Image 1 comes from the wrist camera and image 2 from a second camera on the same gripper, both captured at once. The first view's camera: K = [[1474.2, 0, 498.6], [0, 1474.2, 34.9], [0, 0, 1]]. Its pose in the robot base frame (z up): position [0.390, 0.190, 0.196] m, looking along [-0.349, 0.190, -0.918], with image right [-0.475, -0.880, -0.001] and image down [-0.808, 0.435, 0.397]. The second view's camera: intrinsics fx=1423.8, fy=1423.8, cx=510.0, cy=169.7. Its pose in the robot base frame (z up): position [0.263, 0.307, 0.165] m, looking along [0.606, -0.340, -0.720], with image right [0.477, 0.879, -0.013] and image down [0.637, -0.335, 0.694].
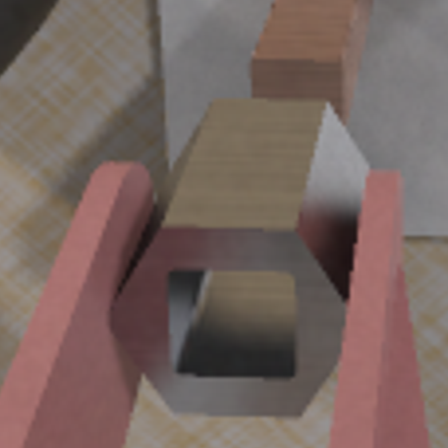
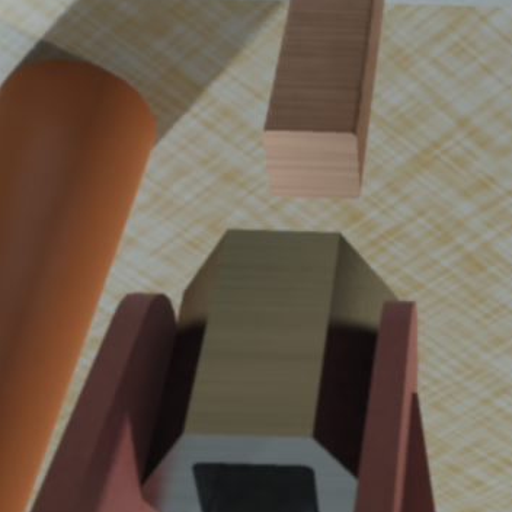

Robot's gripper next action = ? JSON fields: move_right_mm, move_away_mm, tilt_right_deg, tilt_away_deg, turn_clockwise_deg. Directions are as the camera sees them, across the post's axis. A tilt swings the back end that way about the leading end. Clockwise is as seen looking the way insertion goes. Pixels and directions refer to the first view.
{"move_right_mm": 0.0, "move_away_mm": 0.0, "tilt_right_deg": 0, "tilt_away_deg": 0, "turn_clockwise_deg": 0}
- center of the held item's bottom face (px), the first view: (273, 183)
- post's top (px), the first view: (297, 101)
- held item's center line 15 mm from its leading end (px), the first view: (248, 272)
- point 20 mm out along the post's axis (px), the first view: (269, 198)
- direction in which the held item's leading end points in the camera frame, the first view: [0.00, -0.40, 0.92]
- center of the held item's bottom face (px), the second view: (291, 292)
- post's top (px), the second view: (312, 165)
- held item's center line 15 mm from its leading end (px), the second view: (270, 423)
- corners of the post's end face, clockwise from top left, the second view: (261, 130), (356, 133), (360, 199), (270, 197)
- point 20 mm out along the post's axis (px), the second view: (287, 315)
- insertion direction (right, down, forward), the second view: [0.01, -0.69, 0.72]
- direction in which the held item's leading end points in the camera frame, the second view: [0.01, -0.69, 0.72]
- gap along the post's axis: 17 mm
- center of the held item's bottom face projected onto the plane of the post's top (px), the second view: (312, 165)
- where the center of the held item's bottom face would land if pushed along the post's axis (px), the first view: (297, 101)
